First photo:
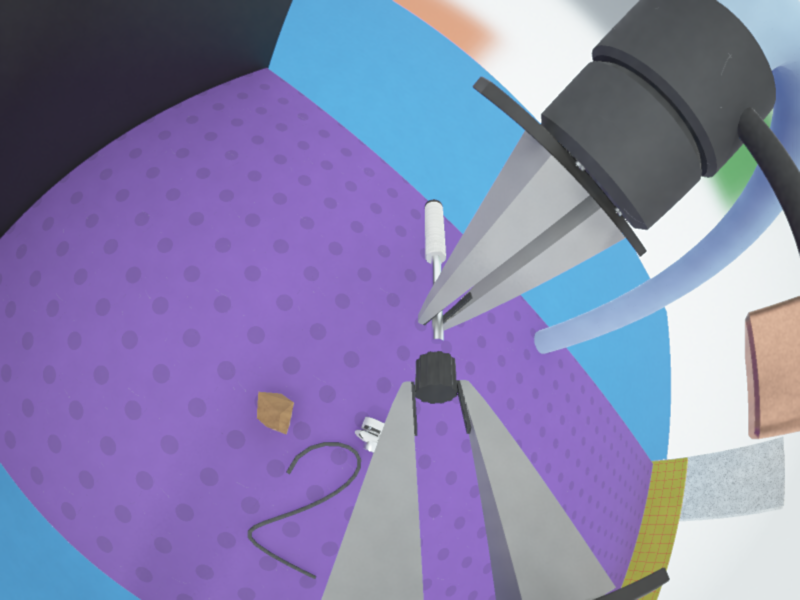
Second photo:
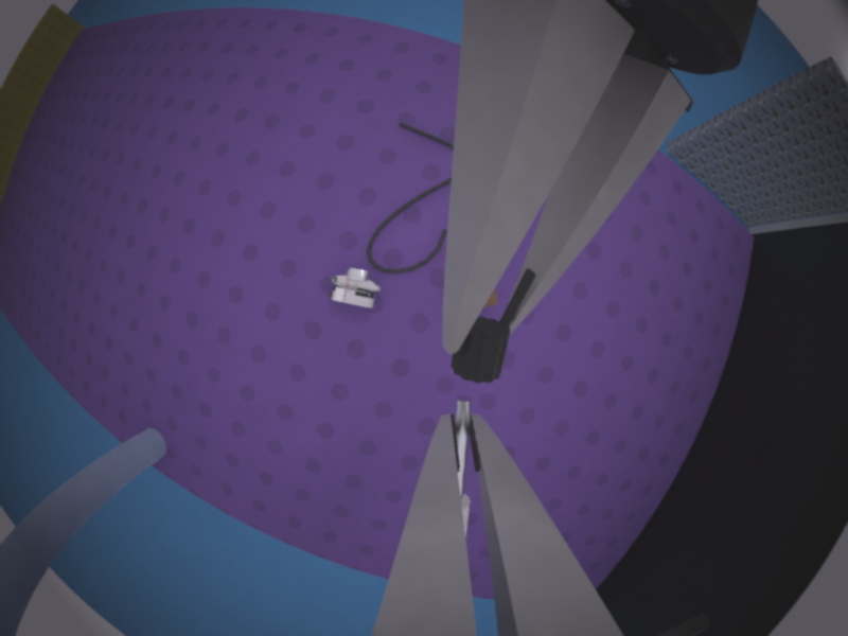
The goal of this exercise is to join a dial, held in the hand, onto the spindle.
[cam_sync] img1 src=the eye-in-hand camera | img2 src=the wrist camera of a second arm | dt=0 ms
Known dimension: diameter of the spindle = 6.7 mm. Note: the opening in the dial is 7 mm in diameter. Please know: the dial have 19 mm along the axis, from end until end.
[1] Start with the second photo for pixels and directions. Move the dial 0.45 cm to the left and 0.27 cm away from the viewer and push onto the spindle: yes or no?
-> No. Swing the dial's tail end 7 deg to the left and 7 deg away from the viewer, pivoting on its leading end. Then make that move, and slide it straight on.
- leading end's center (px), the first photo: (435, 362)
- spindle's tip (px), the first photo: (437, 341)
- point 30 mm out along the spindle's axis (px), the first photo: (437, 391)
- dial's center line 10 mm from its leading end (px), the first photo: (436, 378)
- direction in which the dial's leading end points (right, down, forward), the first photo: [0.05, -0.70, 0.71]
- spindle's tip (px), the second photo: (463, 398)
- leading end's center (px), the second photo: (476, 369)
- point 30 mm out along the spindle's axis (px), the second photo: (466, 333)
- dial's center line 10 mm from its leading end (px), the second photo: (480, 348)
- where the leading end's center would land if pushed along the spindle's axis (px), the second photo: (474, 401)
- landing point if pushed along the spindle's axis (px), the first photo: (435, 337)
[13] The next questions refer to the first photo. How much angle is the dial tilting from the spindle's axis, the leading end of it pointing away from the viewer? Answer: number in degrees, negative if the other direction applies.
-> 10
